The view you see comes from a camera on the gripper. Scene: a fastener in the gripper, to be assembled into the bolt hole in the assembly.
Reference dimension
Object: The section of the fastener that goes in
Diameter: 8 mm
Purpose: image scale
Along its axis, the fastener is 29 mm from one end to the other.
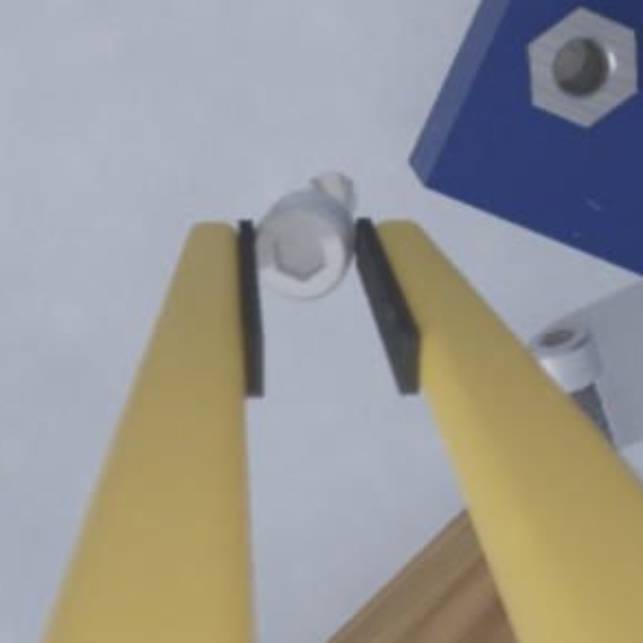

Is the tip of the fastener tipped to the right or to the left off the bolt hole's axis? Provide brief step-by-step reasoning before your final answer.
Tip at (331,197)
20 mm back along its center line: (310,234)
If it were straight, that would be at (344,235)
The difference has a component of 33.3 px to the left
At about 7.83 px/mm, that's 33.3 / 7.83 = 4.3 mm
Its rear end leans asin(4.3 / 20) = 12° that way, so its tip points to the right
=> right
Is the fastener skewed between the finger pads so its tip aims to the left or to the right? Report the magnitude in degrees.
right, 12°
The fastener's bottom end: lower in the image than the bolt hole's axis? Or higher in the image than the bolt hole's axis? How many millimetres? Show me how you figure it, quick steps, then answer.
Tip at (331,197), bolt hole at (583,68)
Gap along the axis ≈ 22.5 mm
Pushed straight in, it lands at (319,162)
Its miss has a component of 92.9 px toward the bottom of the picture
Scale that way ≈ 6.27 px/mm
Offset = 92.9 / 6.27 = 14.8 mm
=> lower, 14.8 mm
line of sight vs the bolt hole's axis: 18°
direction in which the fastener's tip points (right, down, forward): [0.17, -0.28, 0.94]
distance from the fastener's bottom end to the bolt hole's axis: 44.0 mm
